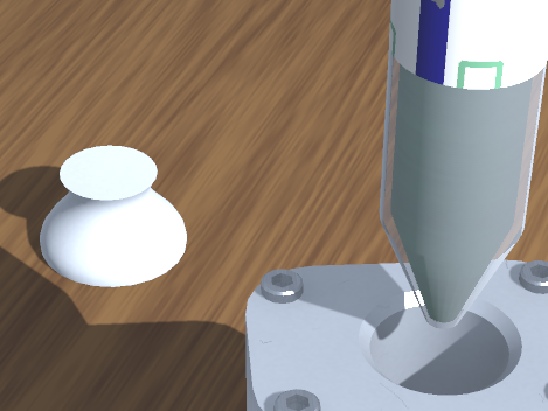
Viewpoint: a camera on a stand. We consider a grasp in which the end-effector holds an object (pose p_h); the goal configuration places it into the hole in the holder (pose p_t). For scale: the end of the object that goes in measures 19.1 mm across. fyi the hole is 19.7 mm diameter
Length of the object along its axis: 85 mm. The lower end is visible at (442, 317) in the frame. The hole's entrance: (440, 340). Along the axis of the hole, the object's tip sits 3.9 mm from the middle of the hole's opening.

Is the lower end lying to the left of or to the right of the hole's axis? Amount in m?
0.000 m
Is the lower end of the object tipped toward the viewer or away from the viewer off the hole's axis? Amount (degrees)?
0°
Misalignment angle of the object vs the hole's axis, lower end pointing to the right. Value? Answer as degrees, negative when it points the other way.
0
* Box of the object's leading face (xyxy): [425, 306, 459, 328]
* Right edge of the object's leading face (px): (459, 319)
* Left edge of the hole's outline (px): (370, 333)
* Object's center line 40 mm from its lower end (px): (467, 63)
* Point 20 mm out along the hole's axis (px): (451, 224)
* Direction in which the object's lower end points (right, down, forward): [-0.07, 0.73, 0.68]
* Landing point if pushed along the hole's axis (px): (440, 339)
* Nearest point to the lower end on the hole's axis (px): (442, 318)
